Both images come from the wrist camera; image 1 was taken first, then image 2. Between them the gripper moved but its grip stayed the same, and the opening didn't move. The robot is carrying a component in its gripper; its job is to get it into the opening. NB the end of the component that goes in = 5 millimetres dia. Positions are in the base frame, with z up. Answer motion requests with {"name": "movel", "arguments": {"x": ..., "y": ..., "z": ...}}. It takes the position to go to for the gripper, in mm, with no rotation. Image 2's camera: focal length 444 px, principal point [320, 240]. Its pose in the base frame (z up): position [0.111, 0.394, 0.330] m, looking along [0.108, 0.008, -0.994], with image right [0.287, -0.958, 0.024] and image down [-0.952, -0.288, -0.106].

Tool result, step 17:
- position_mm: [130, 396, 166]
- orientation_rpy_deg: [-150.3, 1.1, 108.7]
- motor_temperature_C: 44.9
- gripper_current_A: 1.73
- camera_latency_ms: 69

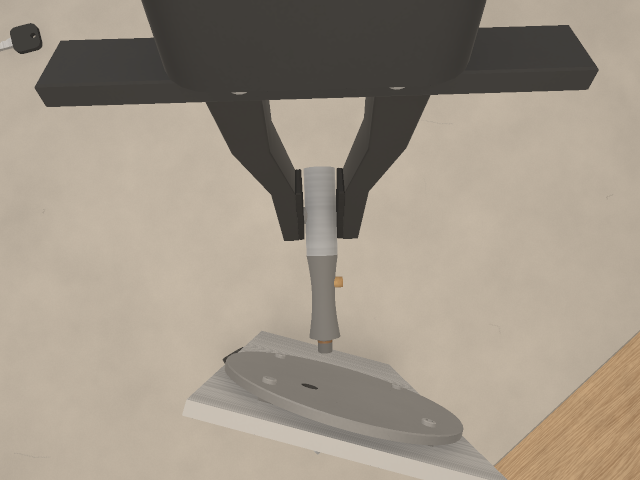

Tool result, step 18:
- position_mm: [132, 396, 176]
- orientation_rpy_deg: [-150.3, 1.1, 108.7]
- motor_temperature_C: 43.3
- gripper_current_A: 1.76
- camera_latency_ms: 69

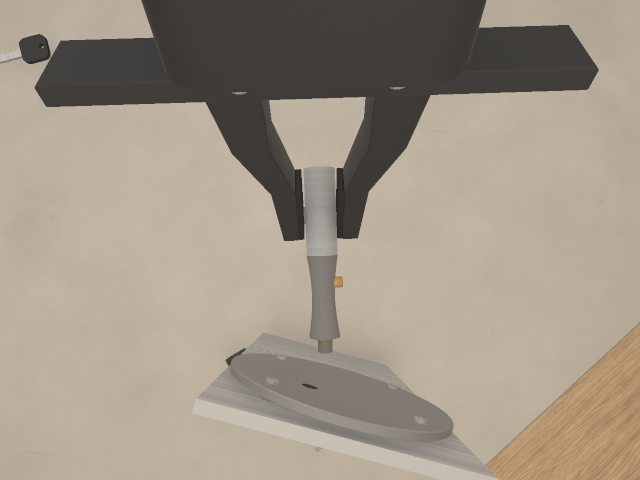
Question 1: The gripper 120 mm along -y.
{"name": "movel", "arguments": {"x": 132, "y": 276, "z": 176}}
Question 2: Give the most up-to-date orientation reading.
[-150.3, 1.1, 108.7]
